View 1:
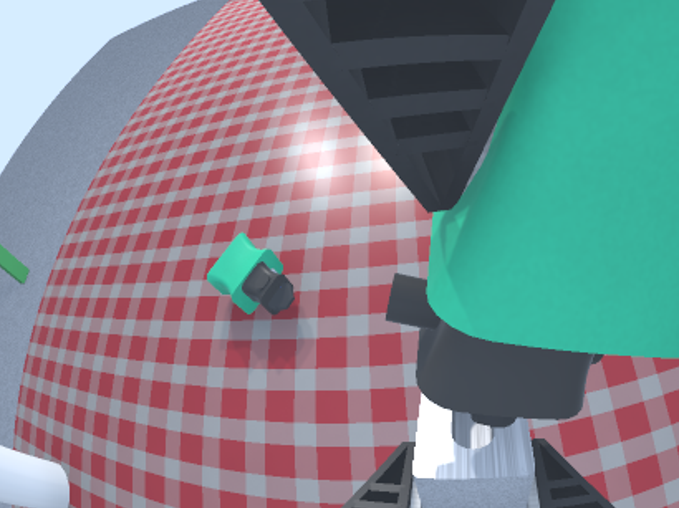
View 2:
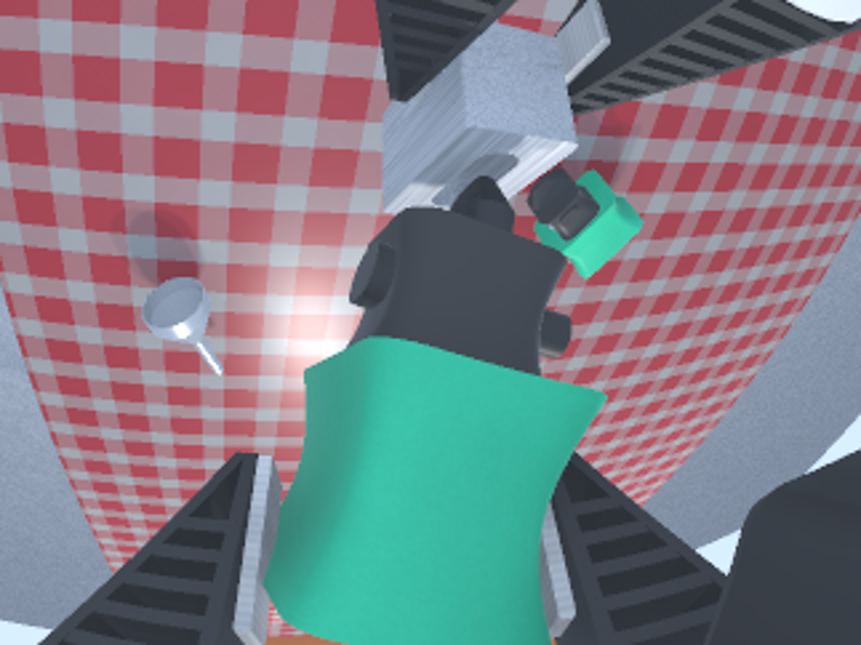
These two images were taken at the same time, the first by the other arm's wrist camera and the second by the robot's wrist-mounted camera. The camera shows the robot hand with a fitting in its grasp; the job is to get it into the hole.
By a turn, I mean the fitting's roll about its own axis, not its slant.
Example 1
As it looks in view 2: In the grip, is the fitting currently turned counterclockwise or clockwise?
clockwise

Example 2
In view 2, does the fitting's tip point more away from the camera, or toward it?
away
